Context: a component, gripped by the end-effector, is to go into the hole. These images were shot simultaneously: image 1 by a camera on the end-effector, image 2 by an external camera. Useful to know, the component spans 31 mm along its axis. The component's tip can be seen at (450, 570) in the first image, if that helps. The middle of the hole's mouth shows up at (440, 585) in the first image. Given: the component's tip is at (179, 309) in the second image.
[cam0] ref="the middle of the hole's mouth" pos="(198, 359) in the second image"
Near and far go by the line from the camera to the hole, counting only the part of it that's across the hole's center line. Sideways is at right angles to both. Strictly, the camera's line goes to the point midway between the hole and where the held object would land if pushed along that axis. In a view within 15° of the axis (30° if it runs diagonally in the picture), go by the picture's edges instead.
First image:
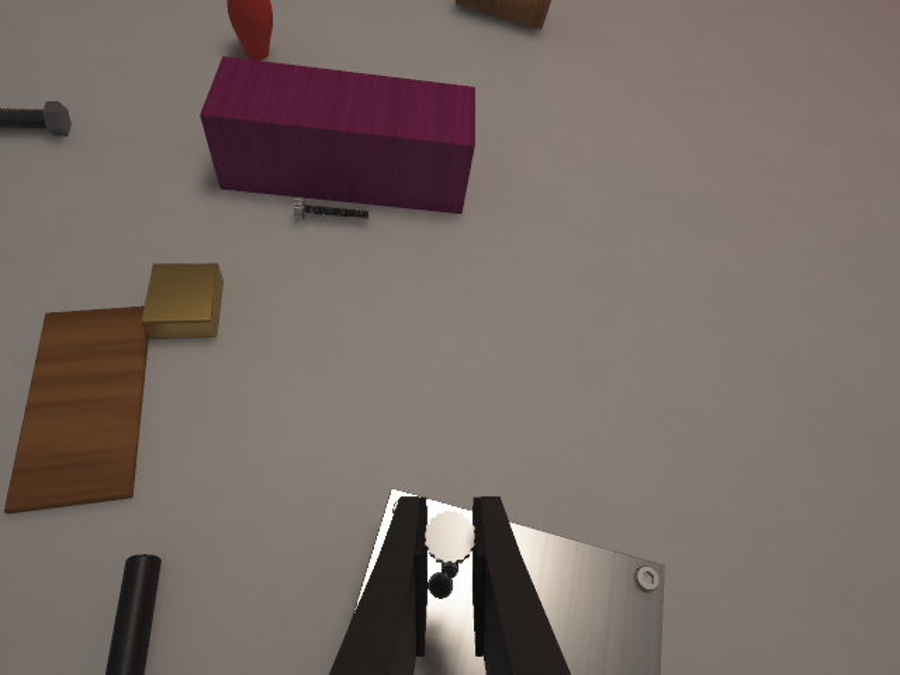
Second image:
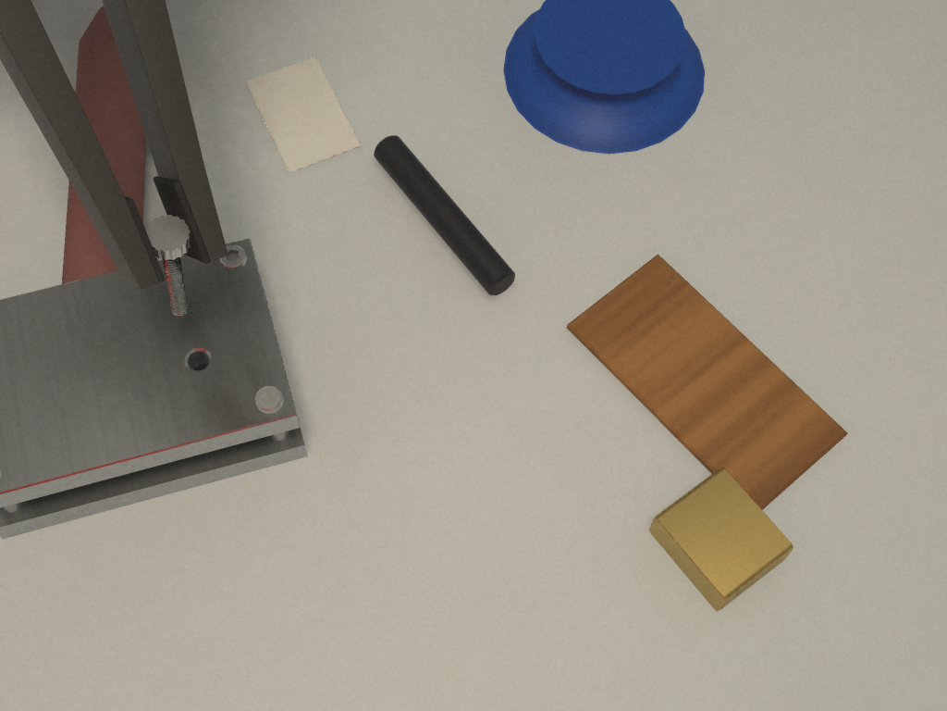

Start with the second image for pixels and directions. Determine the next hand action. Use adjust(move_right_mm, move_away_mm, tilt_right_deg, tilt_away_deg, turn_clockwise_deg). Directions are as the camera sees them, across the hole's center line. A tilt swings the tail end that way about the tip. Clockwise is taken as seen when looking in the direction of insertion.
adjust(-0.4, -1.2, -7, -1, 0)
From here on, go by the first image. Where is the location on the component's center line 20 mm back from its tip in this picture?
(450, 549)
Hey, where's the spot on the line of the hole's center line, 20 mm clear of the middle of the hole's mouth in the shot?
(449, 569)
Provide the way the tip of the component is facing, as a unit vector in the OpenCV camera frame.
[0.00, 0.54, 0.84]
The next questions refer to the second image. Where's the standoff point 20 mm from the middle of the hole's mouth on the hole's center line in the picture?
(183, 322)
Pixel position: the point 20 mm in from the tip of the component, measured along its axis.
(171, 261)
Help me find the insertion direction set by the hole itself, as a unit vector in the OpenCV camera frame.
[-0.01, 0.44, 0.90]
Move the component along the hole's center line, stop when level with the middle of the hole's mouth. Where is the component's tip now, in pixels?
(197, 355)
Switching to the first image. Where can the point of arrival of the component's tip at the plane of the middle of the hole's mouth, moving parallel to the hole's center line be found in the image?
(439, 589)
